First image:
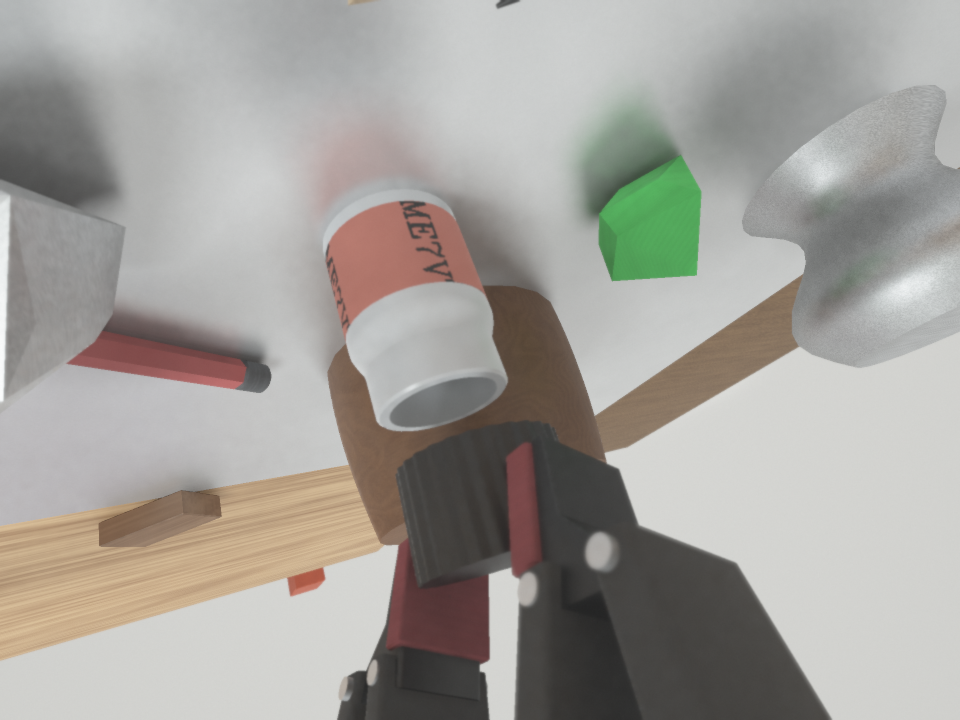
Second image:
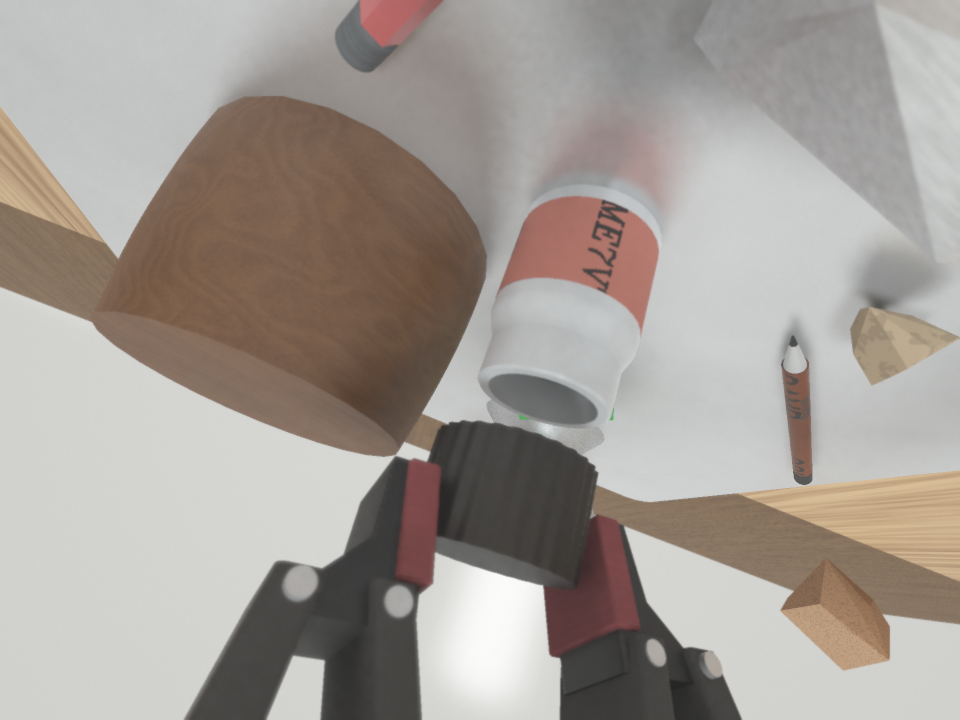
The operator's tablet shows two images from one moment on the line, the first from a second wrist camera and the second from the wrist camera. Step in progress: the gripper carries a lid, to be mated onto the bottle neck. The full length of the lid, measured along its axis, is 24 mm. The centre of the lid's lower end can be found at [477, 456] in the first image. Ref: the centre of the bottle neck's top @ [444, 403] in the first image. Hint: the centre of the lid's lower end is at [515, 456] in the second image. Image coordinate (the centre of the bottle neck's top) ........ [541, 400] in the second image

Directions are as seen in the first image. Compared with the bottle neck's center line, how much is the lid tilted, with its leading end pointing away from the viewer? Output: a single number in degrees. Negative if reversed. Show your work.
If it were straight, the lid would be seen about 77° from end-on
It's seen about 74° from end-on
Its back end leans 77 - 74 = 3° toward the viewer, so its leading end points away from the viewer
=> 3
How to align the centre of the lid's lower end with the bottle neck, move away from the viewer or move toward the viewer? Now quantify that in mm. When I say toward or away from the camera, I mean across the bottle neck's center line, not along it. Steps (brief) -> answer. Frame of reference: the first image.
The first image: leading end at [477, 456], bottle neck at [444, 403]
The second image: leading end at [515, 456], bottle neck at [541, 400]
Let g be the gap along the axis, d the offset away from the first image's camera, and s the offset to the right in the first image
s ≈ 3.5 mm
In the first image it looks 14.1 mm out along the axis: 0.94 g + 0.34 d - 0.01 s = 14.1
In the second image it looks -2.1 mm across the axis (right is positive): -0.97 d + 0.25 s = -2.1
Solving: g = 13.9 mm, d = 3.1 mm
=> 3.1 mm toward
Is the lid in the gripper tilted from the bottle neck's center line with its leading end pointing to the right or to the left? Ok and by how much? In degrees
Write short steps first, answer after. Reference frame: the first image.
Leading end at [477, 456]
20 mm back along its center line: [501, 541]
If it were straight, that would be at [505, 540]
The difference has a component of 4.2 px to the left
At about 4.55 px/mm, that's 4.2 / 4.55 = 0.9 mm
Its back end leans asin(0.9 / 20) = 3° that way, so its leading end points to the right
=> 3° right
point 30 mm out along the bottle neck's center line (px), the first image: [484, 527]
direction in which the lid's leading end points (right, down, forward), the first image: [-0.27, -0.85, 0.44]
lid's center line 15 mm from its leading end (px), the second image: [498, 519]
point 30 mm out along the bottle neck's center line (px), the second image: [504, 524]
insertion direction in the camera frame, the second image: [0.32, -0.86, 0.39]
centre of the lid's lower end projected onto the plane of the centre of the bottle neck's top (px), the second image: [531, 403]
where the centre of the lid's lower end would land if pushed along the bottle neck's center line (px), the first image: [459, 403]
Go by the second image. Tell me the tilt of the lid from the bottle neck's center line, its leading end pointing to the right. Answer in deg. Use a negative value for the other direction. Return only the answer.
-2
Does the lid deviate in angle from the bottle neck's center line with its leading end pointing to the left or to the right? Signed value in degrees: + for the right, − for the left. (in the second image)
-2
